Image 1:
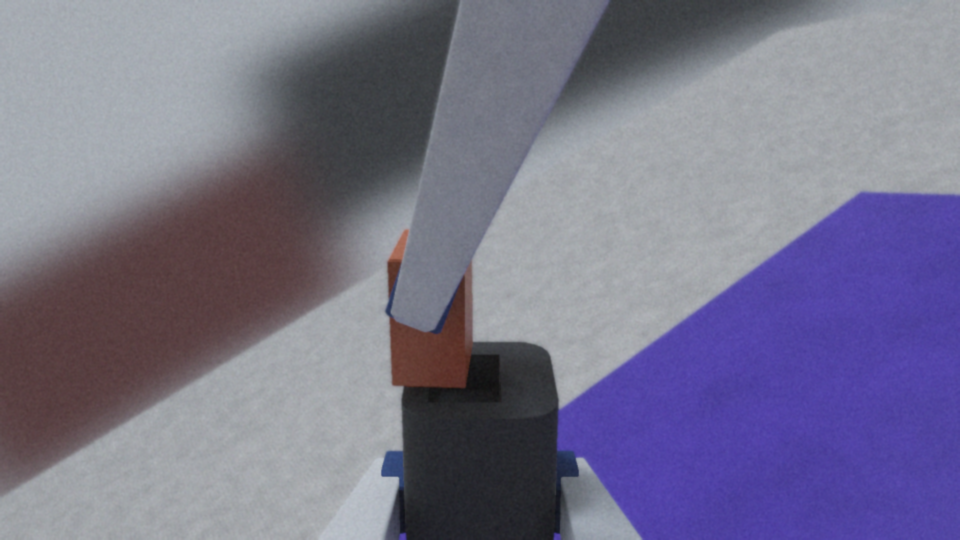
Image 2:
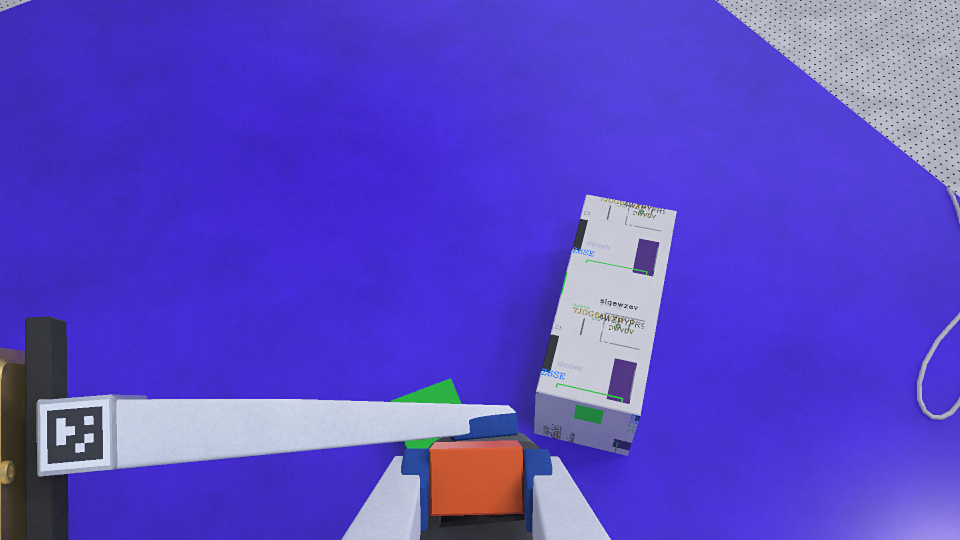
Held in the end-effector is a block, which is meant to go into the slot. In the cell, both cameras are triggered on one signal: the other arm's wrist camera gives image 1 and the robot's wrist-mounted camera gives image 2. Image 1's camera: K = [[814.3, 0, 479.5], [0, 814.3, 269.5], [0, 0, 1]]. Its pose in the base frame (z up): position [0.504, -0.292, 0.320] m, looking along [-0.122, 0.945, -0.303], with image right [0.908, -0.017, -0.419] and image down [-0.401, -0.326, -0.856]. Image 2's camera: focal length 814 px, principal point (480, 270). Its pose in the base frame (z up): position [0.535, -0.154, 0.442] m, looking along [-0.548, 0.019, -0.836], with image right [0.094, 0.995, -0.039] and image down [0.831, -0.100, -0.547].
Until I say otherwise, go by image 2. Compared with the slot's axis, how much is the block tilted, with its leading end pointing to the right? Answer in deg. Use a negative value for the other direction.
0.0
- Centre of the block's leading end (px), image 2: (476, 470)
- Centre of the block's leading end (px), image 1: (434, 365)
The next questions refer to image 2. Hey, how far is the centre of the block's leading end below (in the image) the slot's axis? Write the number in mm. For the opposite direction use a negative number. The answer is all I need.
-5
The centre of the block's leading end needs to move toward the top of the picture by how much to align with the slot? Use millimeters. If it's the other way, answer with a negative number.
-5
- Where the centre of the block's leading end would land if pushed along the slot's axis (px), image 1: (434, 378)
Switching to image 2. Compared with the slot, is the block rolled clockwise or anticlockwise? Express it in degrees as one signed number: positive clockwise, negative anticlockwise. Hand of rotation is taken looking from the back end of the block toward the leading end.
3.5
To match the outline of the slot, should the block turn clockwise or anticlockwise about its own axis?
Anticlockwise
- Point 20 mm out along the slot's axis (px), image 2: (480, 504)
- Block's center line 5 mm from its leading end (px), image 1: (434, 340)
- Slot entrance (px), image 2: (480, 492)
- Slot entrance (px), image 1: (462, 377)
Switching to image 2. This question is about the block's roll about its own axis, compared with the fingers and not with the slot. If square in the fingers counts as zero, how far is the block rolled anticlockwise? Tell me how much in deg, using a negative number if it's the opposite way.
1.6
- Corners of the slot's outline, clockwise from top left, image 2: (435, 464), (520, 457), (526, 520), (439, 527)
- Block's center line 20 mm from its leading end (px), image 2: (476, 479)
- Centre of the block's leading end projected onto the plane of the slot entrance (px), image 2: (476, 469)
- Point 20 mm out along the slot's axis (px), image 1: (462, 275)
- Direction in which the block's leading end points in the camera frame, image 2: [0.00, 0.15, 0.99]
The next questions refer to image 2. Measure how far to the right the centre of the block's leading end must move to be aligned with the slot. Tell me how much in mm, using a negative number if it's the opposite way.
1
